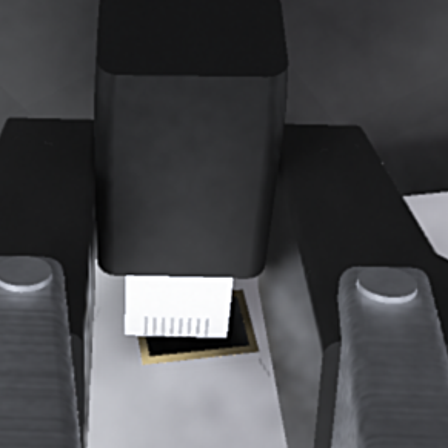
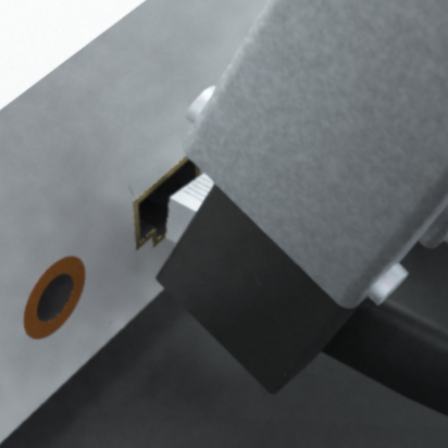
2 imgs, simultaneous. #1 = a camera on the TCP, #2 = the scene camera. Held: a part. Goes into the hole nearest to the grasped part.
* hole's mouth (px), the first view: (194, 326)
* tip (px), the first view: (175, 313)
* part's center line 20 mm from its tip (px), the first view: (181, 204)
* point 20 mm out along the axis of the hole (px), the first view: (204, 223)
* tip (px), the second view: (193, 197)
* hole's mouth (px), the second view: (167, 197)
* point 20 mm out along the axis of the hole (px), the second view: (291, 260)
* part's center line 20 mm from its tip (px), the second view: (318, 262)
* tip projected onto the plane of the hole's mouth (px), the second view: (178, 190)
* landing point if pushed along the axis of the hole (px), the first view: (174, 324)

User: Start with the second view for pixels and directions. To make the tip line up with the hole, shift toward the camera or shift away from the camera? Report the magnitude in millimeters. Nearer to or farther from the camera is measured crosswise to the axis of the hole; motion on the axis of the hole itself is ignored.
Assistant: 2 mm toward

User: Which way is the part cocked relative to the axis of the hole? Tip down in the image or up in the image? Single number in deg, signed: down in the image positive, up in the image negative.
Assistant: -0.5

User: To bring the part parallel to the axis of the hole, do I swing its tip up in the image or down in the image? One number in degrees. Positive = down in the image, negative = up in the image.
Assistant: 0.5

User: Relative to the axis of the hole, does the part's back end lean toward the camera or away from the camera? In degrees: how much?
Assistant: 1.5 degrees away

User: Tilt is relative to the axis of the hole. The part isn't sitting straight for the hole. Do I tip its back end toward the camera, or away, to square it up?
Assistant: Toward

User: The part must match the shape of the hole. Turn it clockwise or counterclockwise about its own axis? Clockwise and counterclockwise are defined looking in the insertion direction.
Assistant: counterclockwise

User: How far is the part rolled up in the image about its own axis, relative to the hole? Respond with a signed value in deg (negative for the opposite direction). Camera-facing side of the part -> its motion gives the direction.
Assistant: 9.4
